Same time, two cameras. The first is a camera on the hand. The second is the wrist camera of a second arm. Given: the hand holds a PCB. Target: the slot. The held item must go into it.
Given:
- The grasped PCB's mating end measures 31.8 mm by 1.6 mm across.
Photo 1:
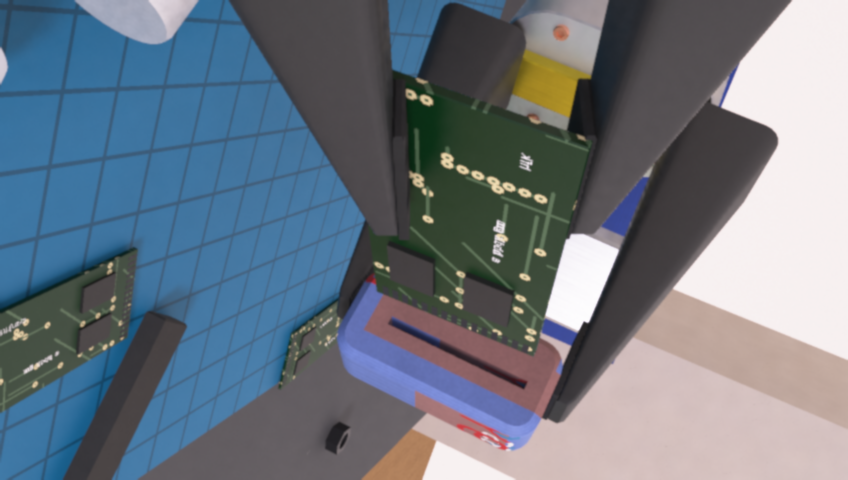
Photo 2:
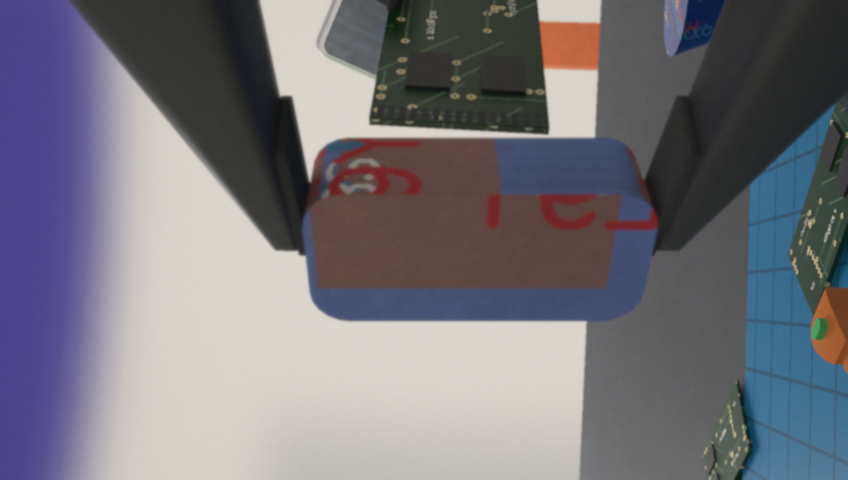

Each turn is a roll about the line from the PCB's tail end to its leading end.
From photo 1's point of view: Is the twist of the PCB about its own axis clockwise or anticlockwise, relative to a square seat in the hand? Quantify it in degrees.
clockwise, 25°
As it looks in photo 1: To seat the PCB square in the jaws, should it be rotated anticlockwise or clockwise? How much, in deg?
anticlockwise, 25°
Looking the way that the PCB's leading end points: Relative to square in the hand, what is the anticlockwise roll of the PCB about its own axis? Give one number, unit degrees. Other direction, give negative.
-25
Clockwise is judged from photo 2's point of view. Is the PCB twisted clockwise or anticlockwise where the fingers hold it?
anticlockwise
